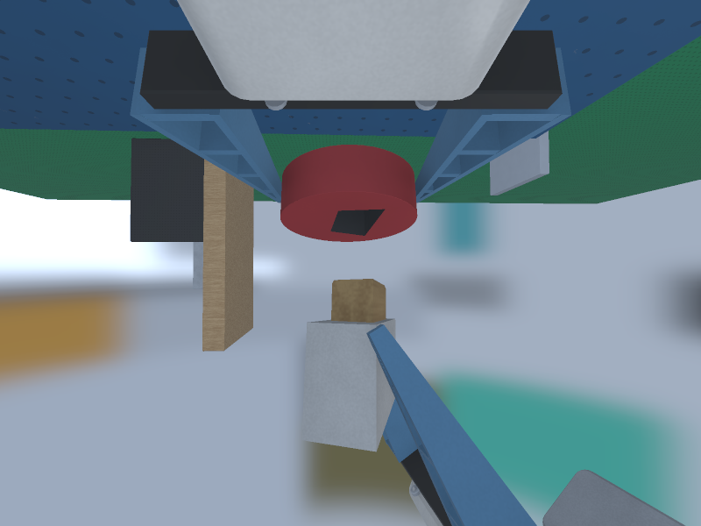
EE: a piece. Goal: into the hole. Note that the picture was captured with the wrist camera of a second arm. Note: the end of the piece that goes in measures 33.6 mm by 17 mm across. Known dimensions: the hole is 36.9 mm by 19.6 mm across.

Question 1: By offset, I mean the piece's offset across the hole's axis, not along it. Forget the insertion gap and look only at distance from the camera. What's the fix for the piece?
Move it away from the camera.

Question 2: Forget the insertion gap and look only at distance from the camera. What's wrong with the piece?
Too close to the camera.

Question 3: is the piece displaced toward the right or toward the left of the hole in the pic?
toward the right

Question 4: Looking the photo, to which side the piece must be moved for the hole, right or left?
Left

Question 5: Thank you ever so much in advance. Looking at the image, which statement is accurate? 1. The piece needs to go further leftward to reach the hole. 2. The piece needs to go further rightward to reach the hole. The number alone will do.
1

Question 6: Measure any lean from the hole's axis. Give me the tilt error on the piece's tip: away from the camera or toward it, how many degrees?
Toward the camera, 4°

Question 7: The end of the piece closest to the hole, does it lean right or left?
It leans right.

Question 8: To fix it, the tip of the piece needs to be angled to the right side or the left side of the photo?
It needs to be angled to the left side.
